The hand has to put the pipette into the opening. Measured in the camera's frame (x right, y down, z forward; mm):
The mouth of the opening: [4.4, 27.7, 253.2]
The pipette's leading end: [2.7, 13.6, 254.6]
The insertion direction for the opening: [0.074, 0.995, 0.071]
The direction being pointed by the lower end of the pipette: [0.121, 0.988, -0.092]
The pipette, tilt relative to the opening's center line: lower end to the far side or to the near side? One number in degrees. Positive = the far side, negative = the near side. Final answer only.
-9
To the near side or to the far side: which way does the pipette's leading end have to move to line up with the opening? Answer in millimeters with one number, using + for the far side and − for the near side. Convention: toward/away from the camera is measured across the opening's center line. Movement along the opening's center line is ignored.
-2
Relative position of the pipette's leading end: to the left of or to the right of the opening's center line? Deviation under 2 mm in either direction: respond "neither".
neither
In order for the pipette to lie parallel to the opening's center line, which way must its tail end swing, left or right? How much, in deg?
Right, 3 deg
